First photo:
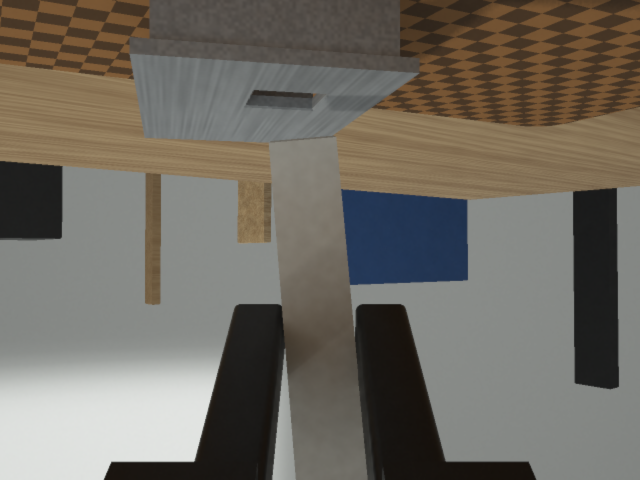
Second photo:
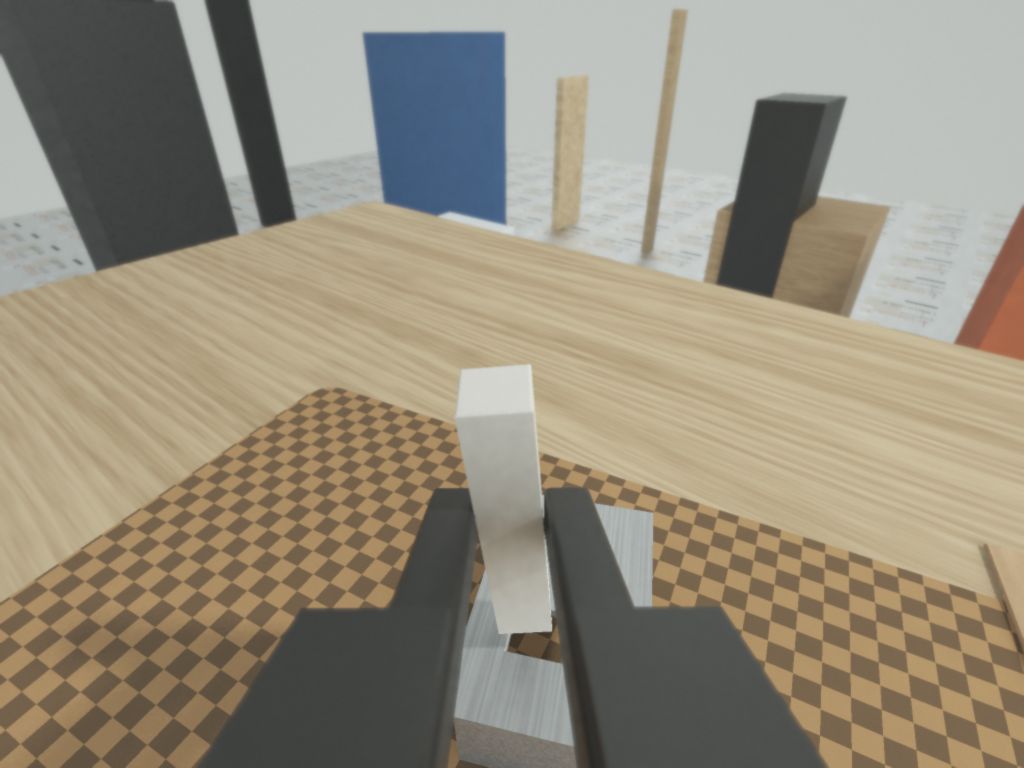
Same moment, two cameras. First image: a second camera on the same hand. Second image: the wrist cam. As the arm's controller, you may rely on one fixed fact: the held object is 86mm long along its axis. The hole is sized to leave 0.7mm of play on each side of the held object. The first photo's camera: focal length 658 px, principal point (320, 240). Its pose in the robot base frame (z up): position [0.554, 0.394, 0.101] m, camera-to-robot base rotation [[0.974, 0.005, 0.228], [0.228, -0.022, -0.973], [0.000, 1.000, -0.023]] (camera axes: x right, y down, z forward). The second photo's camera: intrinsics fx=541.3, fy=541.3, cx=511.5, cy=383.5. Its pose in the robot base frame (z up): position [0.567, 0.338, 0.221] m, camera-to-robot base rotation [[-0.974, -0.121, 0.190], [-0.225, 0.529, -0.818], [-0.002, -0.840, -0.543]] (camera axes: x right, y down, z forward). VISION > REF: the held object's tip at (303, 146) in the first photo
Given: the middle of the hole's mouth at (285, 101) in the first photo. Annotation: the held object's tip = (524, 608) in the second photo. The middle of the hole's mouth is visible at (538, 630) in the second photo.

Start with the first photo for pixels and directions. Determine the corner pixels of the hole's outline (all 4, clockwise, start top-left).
(255, 90), (327, 94), (312, 110), (246, 107)

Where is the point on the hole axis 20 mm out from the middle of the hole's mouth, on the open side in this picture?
(285, 183)

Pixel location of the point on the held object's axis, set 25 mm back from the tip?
(312, 248)

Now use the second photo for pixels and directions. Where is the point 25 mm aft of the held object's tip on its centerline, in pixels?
(518, 560)

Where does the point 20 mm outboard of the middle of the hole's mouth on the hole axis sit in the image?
(539, 590)

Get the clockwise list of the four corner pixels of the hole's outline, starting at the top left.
(517, 602), (568, 612), (560, 662), (505, 650)

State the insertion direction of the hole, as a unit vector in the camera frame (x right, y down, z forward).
[0.00, 0.84, 0.54]

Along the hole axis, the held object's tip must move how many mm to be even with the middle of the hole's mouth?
10.9 mm

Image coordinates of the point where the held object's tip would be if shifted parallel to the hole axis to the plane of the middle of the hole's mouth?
(524, 629)

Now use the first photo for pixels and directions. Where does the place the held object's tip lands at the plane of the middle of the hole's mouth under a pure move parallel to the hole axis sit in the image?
(303, 101)

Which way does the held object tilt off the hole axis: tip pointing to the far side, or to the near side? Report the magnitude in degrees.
far side, 5 degrees

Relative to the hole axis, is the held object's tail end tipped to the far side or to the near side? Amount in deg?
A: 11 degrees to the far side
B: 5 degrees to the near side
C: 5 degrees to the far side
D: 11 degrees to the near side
B

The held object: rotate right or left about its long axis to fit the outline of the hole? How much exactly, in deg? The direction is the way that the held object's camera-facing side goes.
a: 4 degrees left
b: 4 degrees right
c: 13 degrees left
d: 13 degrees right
d

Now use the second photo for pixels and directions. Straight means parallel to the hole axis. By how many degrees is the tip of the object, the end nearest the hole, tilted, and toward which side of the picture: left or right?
5° to the right

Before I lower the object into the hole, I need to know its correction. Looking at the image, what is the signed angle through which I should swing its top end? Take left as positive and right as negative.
-5°
